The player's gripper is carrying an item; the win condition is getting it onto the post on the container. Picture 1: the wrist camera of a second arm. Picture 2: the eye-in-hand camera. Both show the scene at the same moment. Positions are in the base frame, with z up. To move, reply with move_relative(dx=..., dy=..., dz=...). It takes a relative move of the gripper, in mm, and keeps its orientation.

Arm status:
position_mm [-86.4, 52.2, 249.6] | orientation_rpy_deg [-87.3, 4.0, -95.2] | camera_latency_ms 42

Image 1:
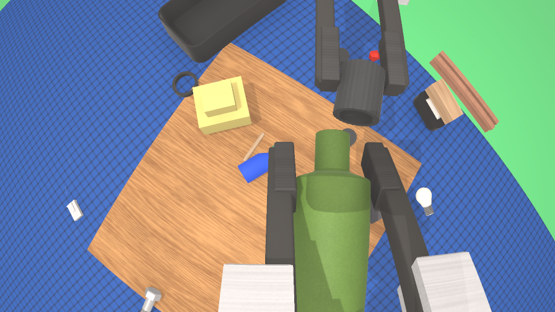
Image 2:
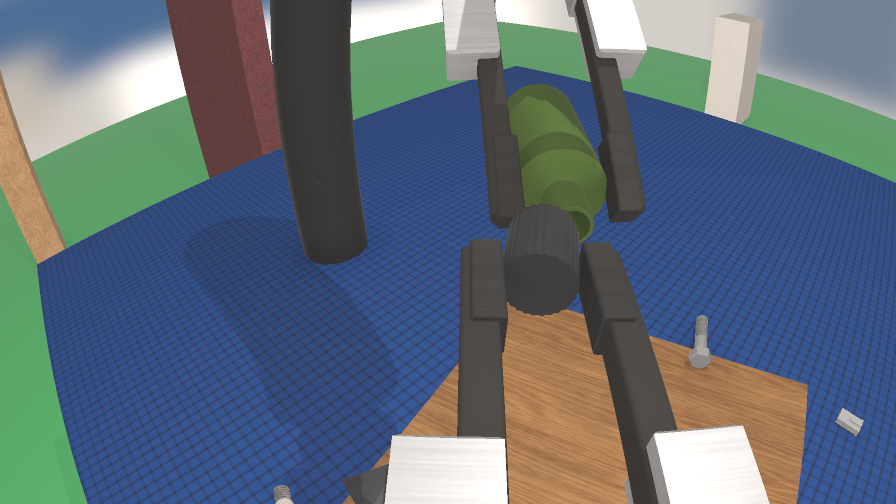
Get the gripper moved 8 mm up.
move_relative(dx=0.0, dy=0.0, dz=8.0)
